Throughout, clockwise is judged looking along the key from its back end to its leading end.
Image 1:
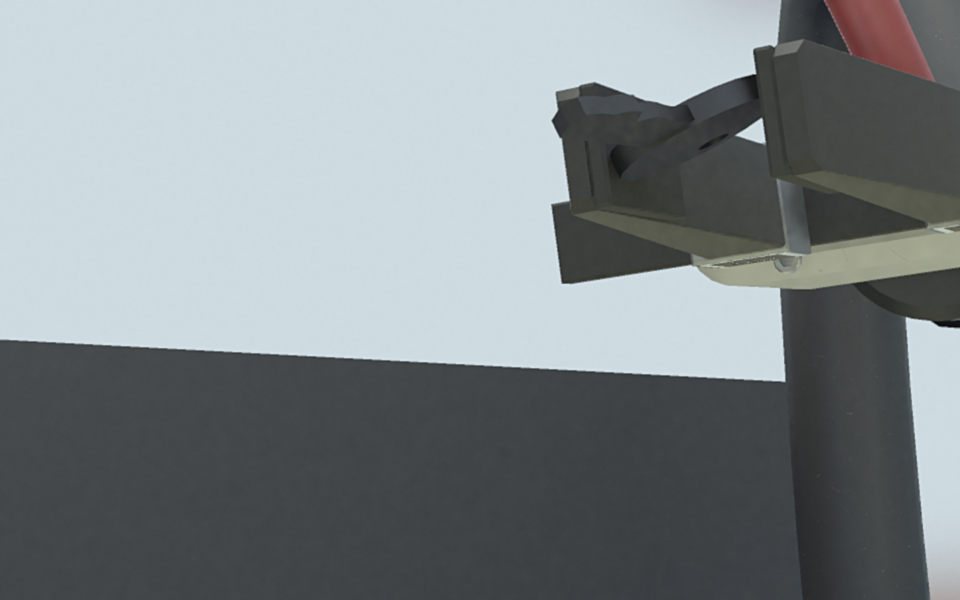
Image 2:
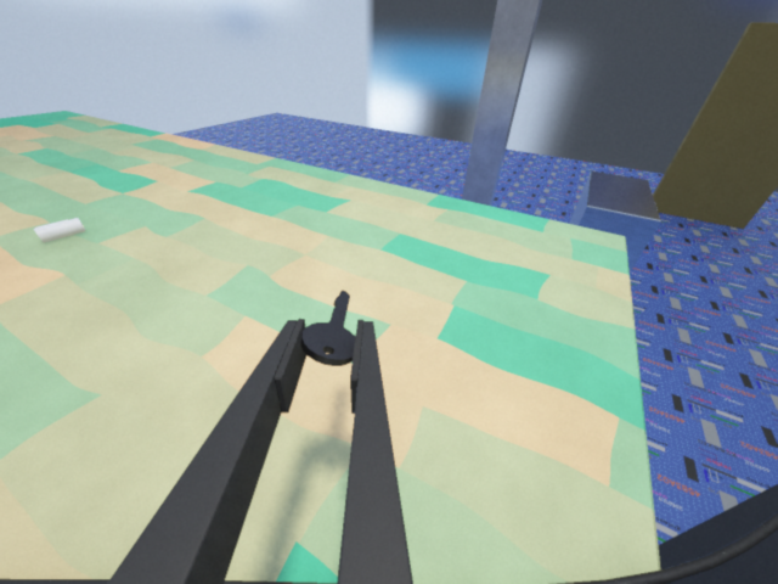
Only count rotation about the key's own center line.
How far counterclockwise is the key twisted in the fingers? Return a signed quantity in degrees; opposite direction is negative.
-19

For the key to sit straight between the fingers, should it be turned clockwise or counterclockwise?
counterclockwise
